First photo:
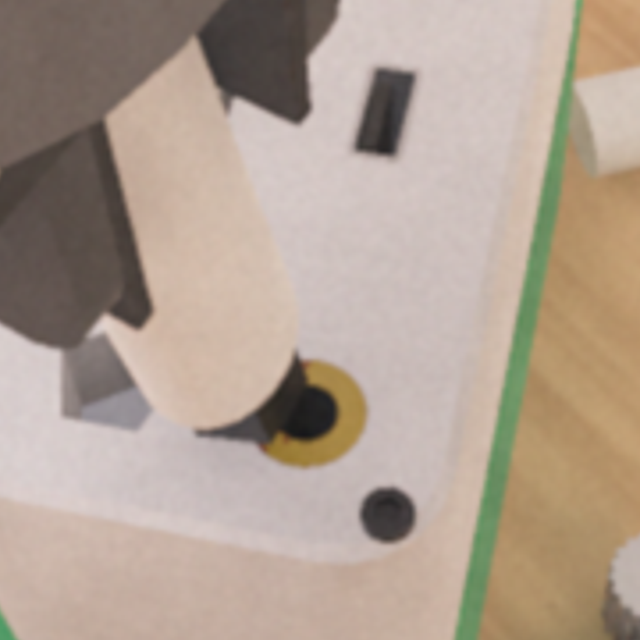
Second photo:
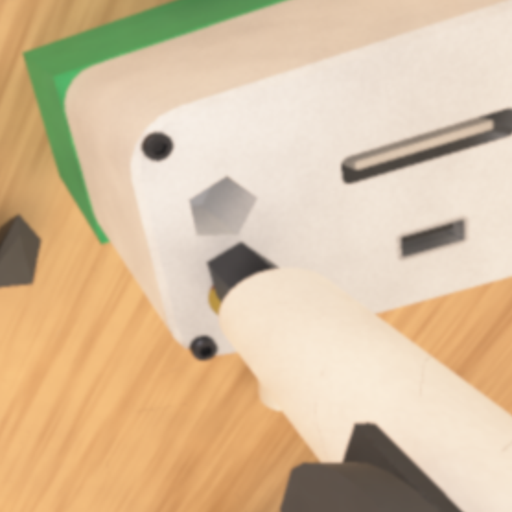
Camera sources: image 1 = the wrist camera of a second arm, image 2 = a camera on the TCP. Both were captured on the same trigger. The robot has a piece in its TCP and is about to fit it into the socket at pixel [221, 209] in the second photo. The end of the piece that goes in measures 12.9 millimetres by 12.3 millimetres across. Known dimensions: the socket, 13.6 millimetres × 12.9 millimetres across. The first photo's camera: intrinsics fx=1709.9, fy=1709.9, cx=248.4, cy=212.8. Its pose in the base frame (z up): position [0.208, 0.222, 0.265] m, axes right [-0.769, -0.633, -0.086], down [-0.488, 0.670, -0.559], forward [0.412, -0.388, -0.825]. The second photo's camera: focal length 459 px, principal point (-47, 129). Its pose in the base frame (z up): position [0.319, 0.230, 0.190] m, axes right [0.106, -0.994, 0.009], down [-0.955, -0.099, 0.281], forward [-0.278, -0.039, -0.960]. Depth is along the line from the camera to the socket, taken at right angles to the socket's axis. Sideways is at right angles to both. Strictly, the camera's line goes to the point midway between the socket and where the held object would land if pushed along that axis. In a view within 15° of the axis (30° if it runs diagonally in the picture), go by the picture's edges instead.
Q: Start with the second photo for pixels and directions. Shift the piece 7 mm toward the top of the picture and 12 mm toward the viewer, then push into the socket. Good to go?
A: Not yet. Swing the piece's tail end 7° away from the viewer, pivoting on its tip. Then make that move, and slide it straight in.
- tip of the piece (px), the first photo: (246, 394)
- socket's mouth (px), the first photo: (115, 376)
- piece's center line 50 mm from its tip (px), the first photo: (114, 125)
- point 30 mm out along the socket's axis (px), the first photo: (65, 218)
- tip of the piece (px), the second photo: (237, 271)
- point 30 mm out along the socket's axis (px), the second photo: (348, 308)
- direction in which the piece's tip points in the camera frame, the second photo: [0.09, -0.20, 0.97]
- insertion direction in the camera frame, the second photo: [-0.01, -0.28, 0.96]
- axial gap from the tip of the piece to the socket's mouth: 1 mm
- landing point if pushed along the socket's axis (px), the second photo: (234, 268)
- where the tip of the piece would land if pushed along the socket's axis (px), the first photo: (247, 398)
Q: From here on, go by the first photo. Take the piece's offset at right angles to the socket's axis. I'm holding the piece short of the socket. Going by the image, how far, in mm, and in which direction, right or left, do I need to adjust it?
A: 13 mm, left
